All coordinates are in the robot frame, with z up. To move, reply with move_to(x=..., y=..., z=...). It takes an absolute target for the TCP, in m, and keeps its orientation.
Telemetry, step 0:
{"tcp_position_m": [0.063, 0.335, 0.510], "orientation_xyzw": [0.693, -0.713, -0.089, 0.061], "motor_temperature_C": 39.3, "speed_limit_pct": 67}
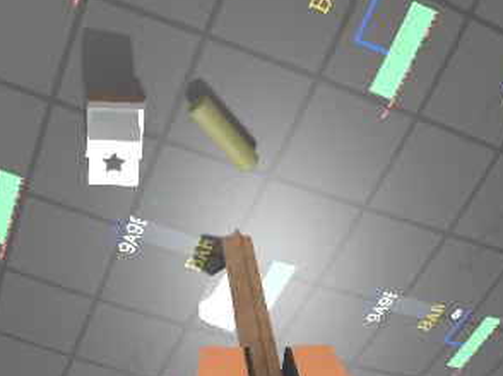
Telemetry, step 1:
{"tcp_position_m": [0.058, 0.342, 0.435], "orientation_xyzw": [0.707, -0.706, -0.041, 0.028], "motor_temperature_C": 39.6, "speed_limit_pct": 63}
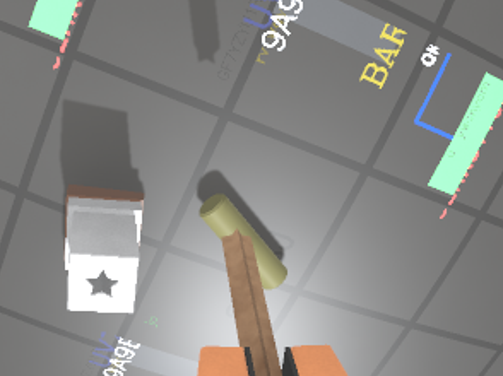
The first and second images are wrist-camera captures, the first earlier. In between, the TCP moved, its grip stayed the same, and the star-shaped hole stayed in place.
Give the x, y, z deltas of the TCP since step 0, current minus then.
[-0.005, 0.007, -0.075]
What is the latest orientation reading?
[0.707, -0.706, -0.041, 0.028]
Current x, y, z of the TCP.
[0.058, 0.342, 0.435]
